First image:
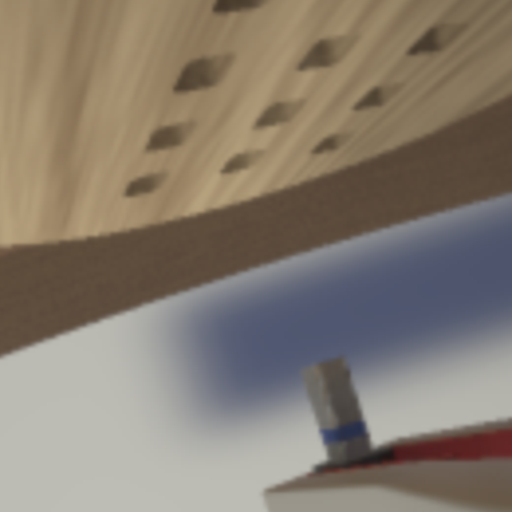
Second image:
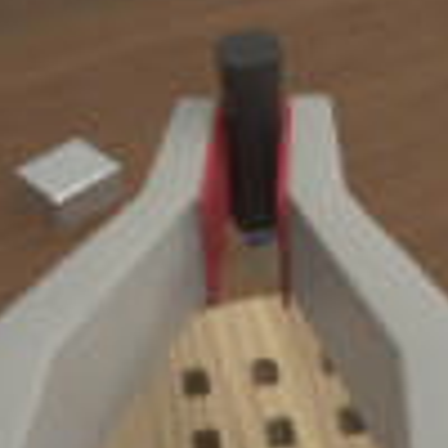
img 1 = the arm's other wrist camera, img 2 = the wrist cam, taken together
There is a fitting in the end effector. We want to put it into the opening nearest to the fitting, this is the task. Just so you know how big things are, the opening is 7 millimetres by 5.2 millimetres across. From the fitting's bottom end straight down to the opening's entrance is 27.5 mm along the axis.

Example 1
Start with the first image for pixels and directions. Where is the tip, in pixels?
(321, 362)

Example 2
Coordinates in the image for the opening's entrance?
(242, 161)

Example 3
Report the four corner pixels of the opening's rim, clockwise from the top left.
(231, 155), (269, 147), (252, 167), (216, 175)

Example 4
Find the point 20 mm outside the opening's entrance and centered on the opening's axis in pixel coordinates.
(296, 308)

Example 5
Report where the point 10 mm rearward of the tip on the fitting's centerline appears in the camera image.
(346, 441)

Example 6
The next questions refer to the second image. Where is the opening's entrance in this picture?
(264, 371)

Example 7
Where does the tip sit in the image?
(261, 270)

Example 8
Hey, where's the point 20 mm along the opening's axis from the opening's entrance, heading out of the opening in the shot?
(260, 293)

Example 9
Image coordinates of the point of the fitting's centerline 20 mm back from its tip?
(255, 170)

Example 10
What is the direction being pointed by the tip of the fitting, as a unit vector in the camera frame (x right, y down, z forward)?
[0.02, 0.82, 0.57]

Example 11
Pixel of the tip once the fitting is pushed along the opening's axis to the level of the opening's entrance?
(268, 381)

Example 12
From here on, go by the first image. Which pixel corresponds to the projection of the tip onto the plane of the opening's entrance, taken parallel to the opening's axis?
(246, 155)

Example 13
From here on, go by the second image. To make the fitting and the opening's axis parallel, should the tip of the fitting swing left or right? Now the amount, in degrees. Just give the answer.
1° left

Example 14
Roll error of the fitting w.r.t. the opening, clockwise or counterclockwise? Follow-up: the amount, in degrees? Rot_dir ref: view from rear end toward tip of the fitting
Unclear from this view: probably between 25° clockwise and 9° counterclockwise. A closer look or another angle would help.

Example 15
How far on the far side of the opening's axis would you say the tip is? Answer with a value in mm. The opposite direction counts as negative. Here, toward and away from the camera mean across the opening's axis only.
-2.4

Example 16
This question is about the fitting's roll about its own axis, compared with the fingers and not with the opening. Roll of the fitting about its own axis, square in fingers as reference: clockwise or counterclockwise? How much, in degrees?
Unclear from this view: probably between 4° clockwise and 30° counterclockwise. A closer look or another angle would help.

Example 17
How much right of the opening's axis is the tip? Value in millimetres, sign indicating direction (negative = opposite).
0.5

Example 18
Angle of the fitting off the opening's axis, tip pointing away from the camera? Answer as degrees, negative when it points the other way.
-2
